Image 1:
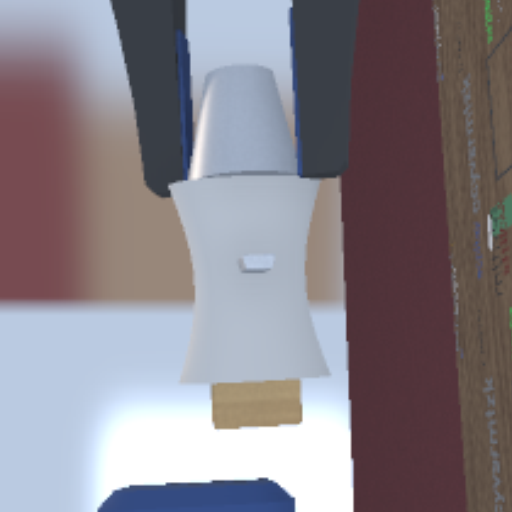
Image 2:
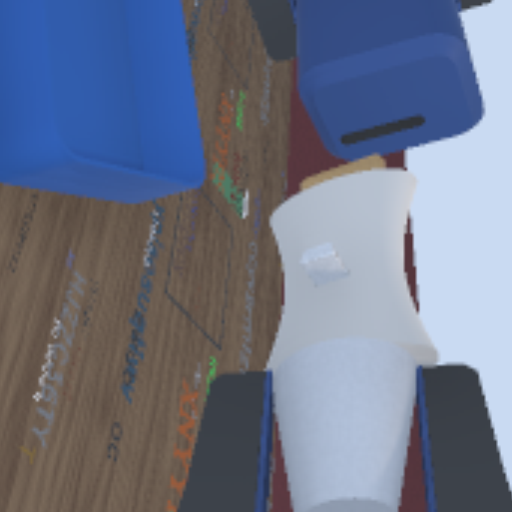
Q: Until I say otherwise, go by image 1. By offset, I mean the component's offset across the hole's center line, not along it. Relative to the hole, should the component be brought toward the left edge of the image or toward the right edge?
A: It should be brought toward the left edge.
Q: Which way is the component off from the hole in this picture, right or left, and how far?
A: Right, 7 mm
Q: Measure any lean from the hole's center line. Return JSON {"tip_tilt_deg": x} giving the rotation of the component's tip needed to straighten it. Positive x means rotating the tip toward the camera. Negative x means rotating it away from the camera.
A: {"tip_tilt_deg": 8}
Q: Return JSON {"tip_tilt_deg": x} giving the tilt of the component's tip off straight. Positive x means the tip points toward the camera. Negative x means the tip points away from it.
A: {"tip_tilt_deg": -8}
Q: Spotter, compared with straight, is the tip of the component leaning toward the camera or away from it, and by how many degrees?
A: Away from the camera, 8°
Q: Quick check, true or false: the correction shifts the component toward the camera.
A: False
